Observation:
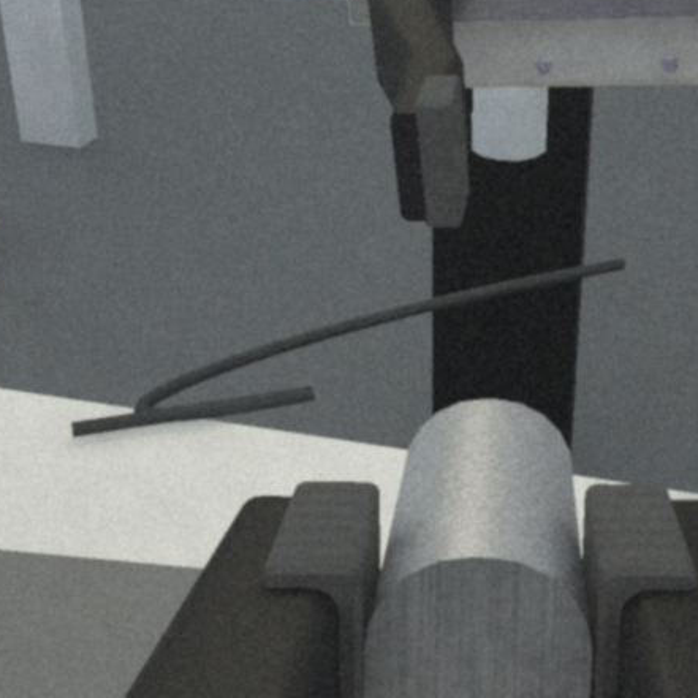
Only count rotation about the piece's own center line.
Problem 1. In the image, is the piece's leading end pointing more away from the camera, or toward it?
Away
